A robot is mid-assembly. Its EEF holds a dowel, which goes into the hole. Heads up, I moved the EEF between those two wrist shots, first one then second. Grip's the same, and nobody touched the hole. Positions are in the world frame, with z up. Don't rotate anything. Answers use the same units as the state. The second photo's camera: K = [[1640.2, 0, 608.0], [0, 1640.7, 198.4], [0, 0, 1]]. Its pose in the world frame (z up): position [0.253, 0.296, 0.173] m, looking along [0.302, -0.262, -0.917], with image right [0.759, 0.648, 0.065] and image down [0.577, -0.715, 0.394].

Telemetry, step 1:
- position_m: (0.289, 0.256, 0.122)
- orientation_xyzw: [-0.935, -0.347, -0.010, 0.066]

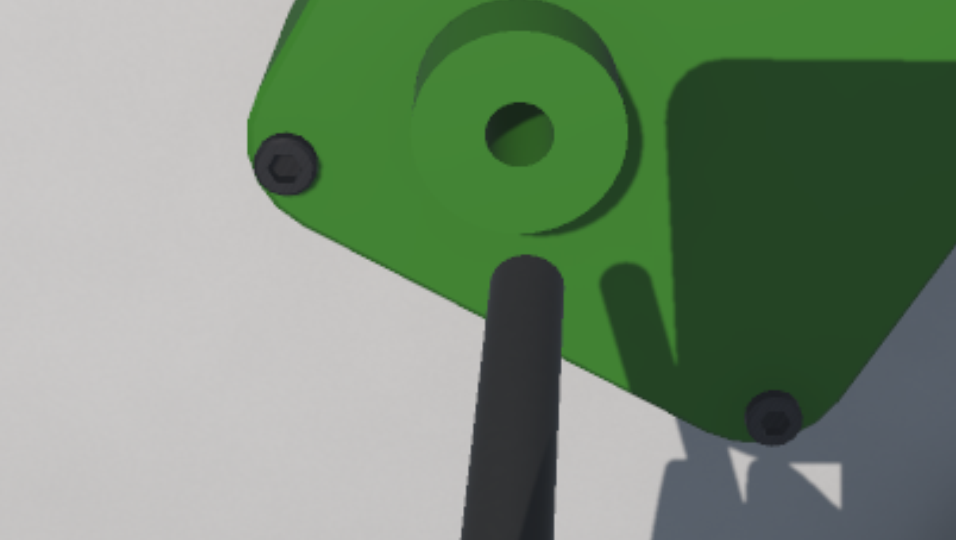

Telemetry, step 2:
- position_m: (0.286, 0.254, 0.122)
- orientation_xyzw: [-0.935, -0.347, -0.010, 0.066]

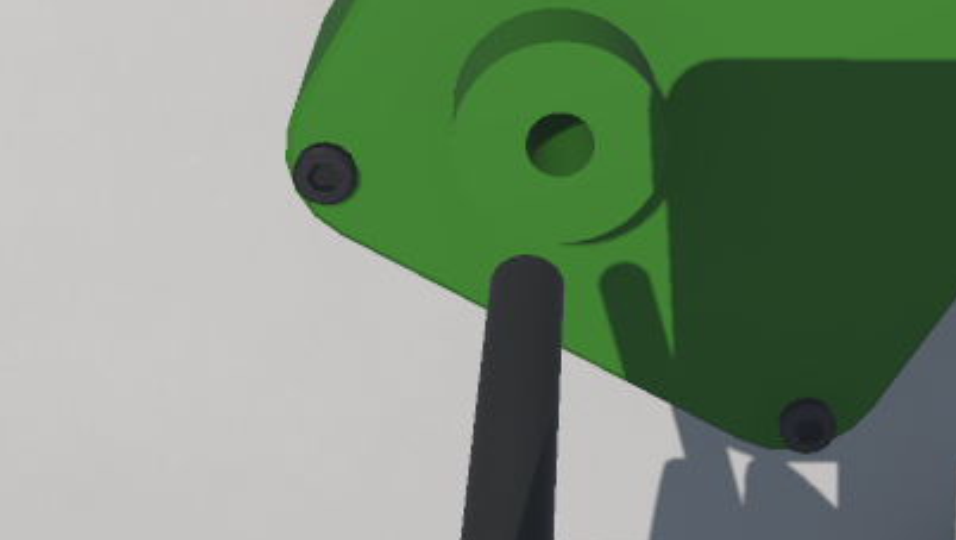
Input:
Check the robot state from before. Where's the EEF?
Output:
(0.286, 0.254, 0.122)
